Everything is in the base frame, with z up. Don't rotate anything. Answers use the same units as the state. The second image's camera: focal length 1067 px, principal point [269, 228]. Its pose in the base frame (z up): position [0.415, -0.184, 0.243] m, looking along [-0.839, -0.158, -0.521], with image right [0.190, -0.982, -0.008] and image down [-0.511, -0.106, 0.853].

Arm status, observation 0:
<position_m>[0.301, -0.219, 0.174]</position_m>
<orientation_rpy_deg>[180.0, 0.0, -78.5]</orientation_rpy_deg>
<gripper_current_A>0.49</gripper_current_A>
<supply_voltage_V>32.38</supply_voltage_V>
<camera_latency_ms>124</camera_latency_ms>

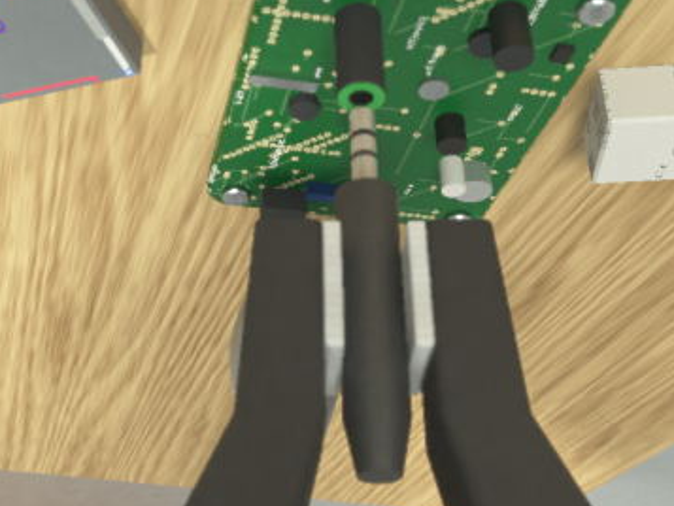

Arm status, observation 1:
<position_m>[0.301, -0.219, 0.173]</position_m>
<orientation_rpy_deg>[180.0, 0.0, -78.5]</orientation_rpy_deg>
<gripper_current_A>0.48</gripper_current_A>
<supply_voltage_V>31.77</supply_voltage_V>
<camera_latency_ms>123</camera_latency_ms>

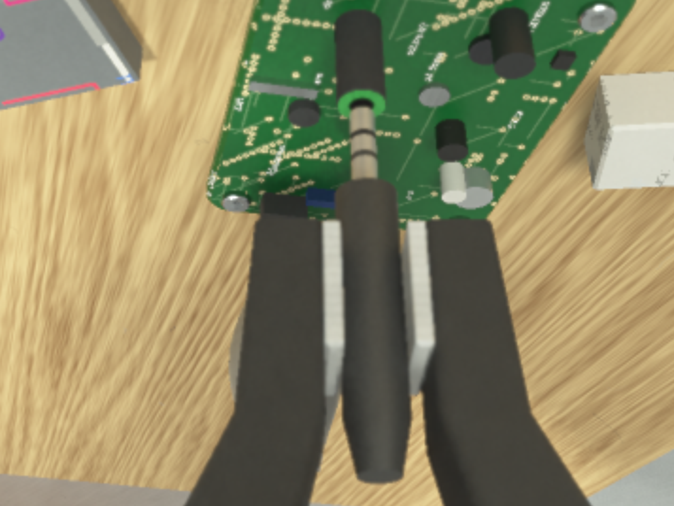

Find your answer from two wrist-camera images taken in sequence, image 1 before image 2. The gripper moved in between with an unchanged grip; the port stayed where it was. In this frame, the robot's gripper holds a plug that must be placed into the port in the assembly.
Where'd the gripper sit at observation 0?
[0.301, -0.219, 0.174]
